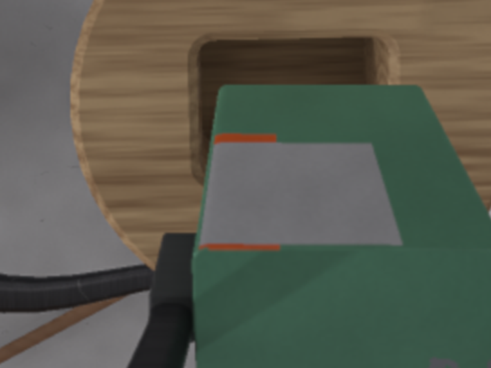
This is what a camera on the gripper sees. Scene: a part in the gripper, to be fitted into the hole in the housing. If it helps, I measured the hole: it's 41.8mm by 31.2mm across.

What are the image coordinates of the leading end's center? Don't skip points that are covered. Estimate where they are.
(319, 151)
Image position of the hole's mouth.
(294, 110)
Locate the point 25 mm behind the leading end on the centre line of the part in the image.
(329, 218)
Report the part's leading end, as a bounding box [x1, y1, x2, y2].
[218, 84, 424, 216]
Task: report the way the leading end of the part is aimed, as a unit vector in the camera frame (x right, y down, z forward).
[0.02, -0.31, 0.95]
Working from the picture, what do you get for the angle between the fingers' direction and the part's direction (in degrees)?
0
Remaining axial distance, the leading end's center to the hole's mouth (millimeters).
Can't tell exactly from nearly end-on: probably 17 to 36 mm. A side view would help.
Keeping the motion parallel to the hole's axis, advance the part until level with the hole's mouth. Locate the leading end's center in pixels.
(305, 121)
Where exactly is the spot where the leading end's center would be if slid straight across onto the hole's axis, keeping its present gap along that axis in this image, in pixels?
(306, 139)
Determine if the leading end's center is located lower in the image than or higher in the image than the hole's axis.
Lower
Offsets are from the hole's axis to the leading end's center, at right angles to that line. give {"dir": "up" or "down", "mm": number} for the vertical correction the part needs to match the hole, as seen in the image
{"dir": "up", "mm": 2.4}
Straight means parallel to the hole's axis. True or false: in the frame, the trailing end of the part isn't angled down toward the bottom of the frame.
False
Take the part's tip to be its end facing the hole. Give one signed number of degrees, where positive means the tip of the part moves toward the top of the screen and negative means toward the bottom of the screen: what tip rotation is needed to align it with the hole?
-9
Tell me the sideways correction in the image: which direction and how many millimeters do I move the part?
Left, 2.4 mm
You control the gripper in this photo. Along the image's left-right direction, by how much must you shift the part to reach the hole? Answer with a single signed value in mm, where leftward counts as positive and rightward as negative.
+2.4 mm
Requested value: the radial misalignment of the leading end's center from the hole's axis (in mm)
3.4
